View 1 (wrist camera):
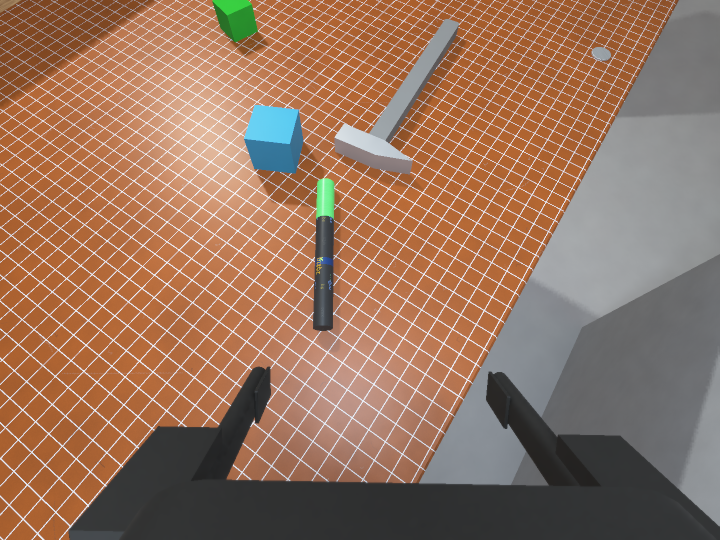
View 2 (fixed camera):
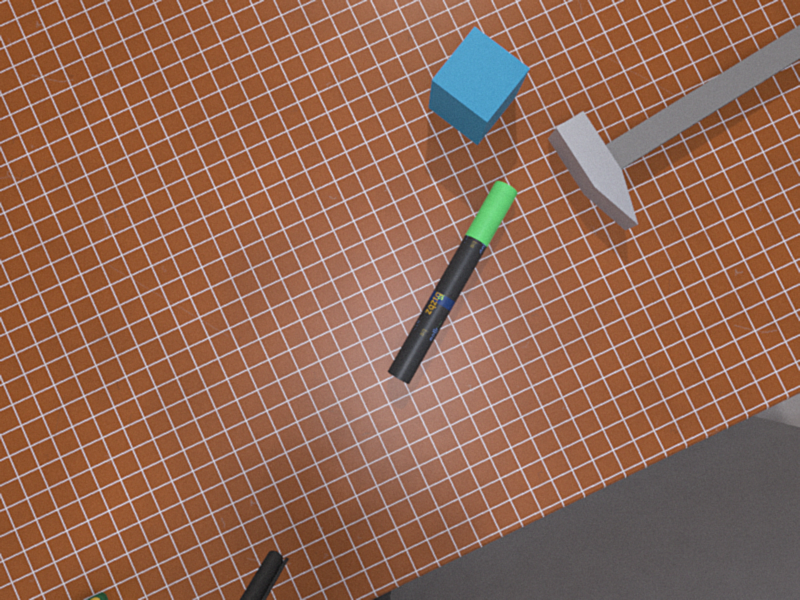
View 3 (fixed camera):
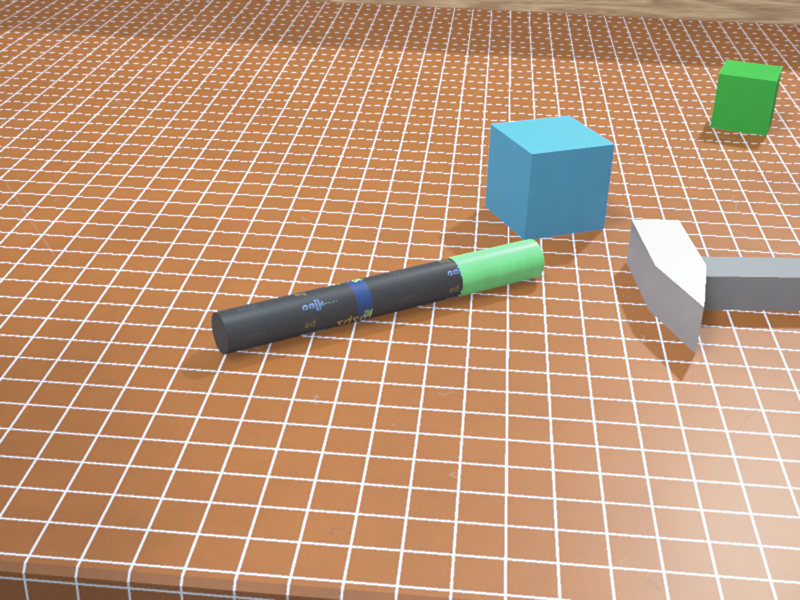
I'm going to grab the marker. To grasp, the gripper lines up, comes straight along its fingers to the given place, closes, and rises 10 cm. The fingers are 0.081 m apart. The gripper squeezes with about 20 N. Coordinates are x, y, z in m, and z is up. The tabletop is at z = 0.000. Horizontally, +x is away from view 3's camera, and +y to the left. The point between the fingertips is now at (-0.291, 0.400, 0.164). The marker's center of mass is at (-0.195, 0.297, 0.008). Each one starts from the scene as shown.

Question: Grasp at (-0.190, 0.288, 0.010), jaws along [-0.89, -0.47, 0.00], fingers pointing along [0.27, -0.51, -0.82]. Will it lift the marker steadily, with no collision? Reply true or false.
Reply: true

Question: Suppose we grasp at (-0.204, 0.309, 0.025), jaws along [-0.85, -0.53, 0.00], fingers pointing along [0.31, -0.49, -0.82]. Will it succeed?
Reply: No.

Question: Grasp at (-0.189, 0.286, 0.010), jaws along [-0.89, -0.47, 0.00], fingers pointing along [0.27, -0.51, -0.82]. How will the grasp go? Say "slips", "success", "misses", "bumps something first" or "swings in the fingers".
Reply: success
